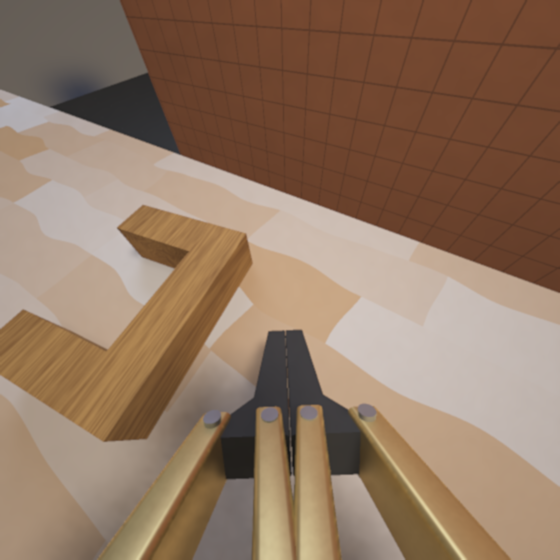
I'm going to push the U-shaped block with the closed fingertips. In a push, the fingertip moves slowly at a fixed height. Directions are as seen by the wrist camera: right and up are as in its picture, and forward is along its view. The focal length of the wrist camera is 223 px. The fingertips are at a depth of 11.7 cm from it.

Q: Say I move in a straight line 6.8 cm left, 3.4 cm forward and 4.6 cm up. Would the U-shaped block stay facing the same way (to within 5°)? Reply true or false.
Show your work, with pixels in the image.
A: The push goes from [285, 341] to [183, 260].
In the image, it goes mostly left.
The center of mass is at [155, 302]. Projected to the push's height, it's at [151, 299].
The push's line passes above the center of mass.
Pushing left, above the center of mass, turns it counterclockwise.
Answer: false
